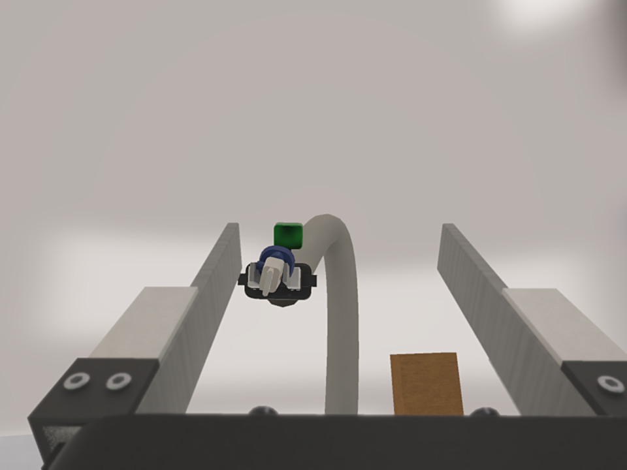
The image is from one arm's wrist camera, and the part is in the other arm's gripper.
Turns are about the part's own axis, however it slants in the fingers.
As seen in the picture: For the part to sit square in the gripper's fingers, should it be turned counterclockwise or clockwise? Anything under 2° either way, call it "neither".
Counterclockwise
